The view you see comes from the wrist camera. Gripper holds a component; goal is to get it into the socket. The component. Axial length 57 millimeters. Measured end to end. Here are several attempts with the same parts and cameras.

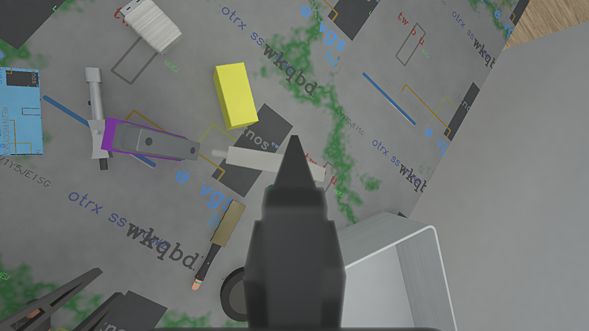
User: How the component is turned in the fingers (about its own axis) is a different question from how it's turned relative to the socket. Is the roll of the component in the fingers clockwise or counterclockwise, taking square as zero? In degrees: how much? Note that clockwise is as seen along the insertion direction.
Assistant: Clockwise, 29 degrees
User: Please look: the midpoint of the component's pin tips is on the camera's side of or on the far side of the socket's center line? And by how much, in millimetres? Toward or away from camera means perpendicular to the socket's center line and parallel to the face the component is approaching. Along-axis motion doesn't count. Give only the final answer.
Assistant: Camera's side, 7.8 mm
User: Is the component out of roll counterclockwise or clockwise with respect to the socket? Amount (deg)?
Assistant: Clockwise, 1 degree
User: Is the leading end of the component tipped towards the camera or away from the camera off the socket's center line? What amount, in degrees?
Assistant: 0 degrees
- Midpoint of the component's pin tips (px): (234, 157)
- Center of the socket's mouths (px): (173, 146)

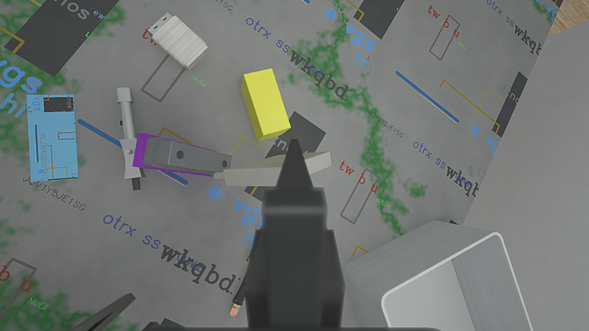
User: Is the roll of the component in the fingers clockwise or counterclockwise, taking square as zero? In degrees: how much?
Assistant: Clockwise, 11 degrees
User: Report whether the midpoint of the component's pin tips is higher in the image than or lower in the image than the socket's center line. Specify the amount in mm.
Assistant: Lower, 4.5 mm
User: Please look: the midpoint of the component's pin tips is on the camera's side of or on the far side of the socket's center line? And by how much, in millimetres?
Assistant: Far side, 4.4 mm
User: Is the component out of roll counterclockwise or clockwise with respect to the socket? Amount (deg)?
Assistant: Counterclockwise, 18 degrees
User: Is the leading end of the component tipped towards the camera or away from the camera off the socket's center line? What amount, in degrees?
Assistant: Away, 7 degrees
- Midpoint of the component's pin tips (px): (240, 169)
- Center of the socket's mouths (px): (204, 159)

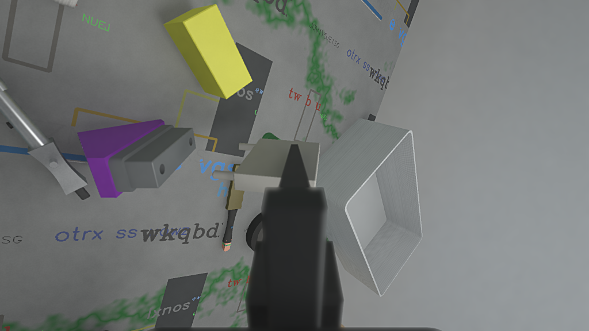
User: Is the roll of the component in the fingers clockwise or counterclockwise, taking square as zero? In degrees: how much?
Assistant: 0 degrees
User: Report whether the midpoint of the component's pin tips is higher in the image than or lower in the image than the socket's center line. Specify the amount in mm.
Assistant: Lower, 3.0 mm
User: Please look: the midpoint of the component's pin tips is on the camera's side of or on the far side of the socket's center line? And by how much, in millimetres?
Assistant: Far side, 1.2 mm
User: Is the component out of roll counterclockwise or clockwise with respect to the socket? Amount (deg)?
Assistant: 0 degrees
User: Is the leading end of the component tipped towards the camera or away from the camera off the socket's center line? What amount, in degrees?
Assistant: Away, 6 degrees
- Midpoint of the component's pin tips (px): (227, 158)
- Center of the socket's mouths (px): (178, 153)
